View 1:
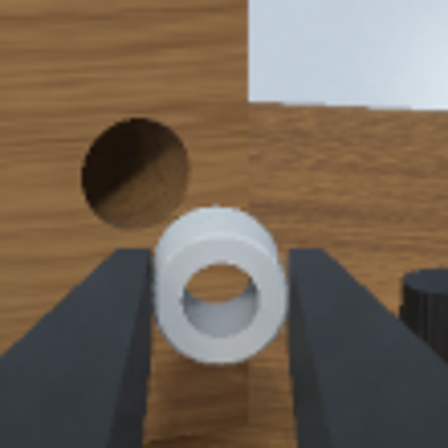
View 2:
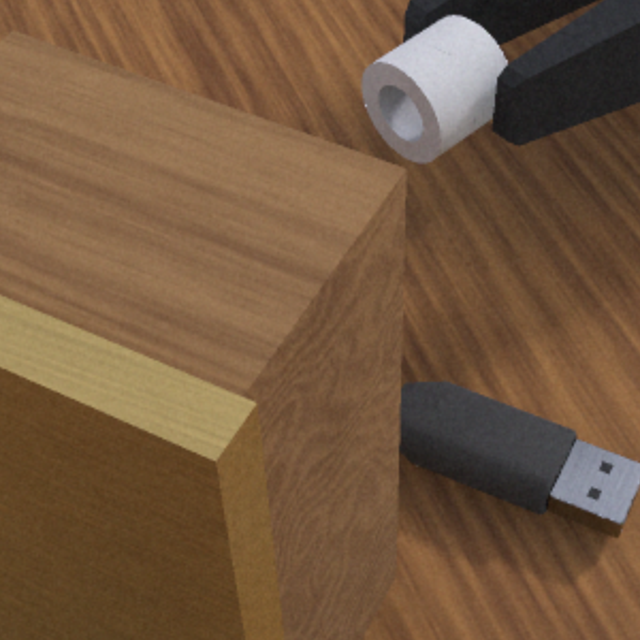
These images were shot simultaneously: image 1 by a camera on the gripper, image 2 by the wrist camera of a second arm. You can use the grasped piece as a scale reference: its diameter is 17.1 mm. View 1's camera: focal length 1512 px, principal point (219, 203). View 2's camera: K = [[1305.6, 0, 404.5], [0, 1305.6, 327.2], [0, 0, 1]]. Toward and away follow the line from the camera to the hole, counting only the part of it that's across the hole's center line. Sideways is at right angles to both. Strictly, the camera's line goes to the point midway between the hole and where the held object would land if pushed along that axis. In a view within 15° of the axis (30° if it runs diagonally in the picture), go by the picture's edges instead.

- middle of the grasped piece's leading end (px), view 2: (400, 113)
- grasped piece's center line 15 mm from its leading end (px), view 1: (220, 298)
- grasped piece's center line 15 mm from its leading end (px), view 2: (469, 67)
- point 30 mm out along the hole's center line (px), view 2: (311, 165)
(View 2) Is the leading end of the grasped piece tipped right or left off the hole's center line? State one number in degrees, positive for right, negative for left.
-16.1
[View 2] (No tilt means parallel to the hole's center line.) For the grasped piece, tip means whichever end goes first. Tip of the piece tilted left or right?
Left
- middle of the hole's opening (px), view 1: (136, 174)
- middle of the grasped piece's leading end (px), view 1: (216, 268)
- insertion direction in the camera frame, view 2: [-0.44, 0.68, -0.58]
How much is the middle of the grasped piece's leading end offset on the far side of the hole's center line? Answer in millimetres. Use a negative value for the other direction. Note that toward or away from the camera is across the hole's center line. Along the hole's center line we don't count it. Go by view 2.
0.2
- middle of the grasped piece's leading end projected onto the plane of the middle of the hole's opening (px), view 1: (108, 194)
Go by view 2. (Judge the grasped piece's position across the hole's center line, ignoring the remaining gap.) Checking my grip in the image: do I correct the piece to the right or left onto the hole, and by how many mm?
Left, 5.6 mm
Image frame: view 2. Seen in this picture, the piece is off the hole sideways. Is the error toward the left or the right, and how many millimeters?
Toward the right, 5.6 mm
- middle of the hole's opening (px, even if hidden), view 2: (199, 307)
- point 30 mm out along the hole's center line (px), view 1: (201, 214)
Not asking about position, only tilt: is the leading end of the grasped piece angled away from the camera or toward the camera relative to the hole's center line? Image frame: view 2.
away
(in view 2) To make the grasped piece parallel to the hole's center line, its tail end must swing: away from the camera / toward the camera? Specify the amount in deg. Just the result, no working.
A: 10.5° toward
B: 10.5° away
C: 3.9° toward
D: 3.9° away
B
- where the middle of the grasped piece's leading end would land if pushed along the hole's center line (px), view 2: (233, 335)
